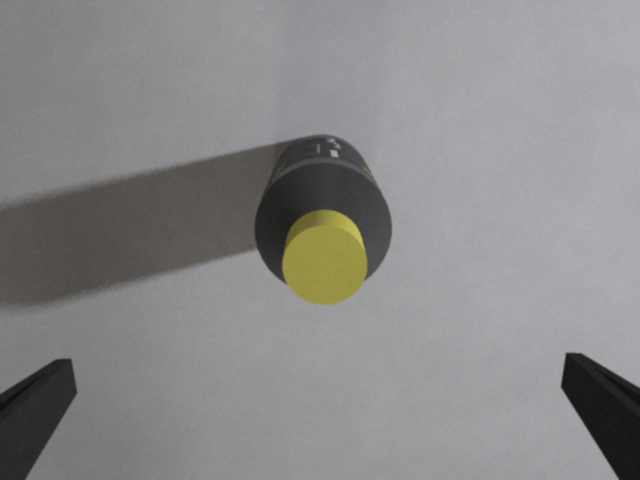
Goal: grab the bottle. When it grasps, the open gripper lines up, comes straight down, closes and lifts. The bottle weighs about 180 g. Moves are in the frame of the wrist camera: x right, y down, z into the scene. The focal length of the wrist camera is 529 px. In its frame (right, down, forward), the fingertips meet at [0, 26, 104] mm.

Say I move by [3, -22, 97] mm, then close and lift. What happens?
It's held firmly, and lifts cleanly.

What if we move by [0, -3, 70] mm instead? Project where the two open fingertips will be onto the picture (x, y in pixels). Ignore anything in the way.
[174, 313] and [467, 309]
